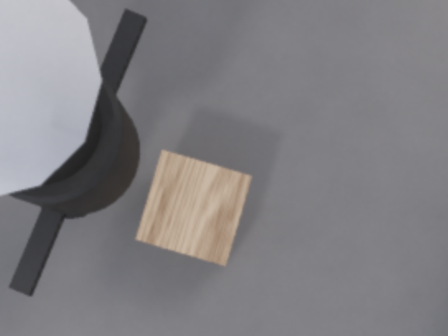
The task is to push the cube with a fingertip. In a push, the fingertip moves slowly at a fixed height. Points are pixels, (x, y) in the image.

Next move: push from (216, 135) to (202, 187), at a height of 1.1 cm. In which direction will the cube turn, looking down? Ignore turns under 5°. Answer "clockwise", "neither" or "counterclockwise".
neither
